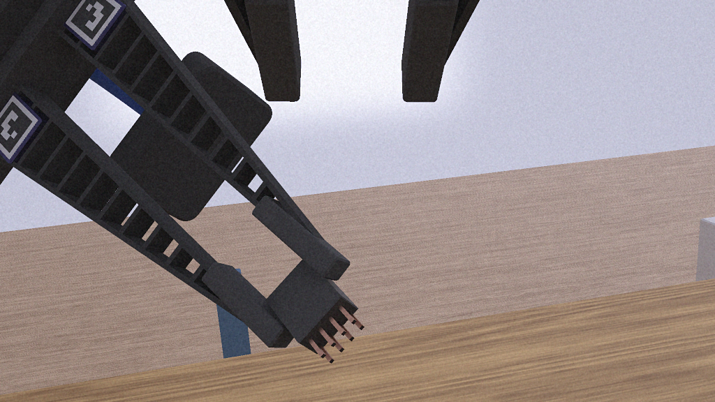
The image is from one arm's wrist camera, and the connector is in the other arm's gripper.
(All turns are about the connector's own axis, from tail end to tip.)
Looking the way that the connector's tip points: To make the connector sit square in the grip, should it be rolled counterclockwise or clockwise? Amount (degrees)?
7° clockwise
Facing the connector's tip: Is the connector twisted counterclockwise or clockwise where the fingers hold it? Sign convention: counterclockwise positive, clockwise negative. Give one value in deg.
-7
